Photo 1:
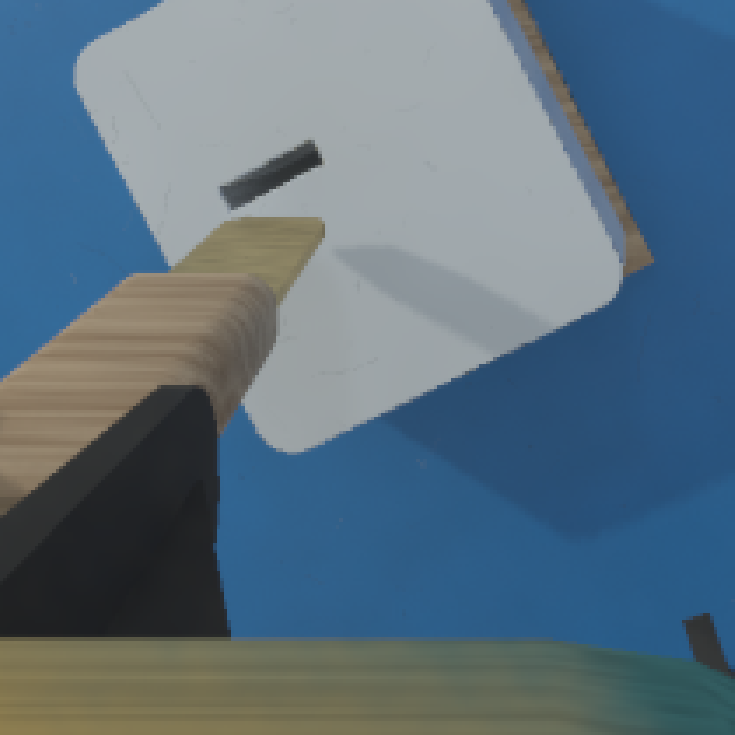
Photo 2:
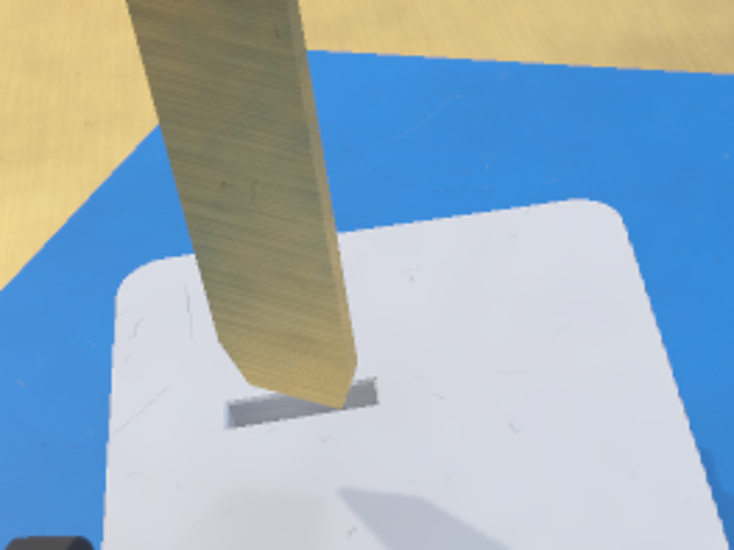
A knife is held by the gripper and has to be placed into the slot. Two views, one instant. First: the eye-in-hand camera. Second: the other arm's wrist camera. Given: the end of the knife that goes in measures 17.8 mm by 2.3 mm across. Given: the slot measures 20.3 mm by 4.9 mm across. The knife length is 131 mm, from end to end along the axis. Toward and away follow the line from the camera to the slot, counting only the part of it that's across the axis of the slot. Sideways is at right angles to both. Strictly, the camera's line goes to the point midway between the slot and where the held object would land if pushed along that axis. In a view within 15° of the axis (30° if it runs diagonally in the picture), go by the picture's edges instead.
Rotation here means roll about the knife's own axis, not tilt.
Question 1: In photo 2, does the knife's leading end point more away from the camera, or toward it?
away
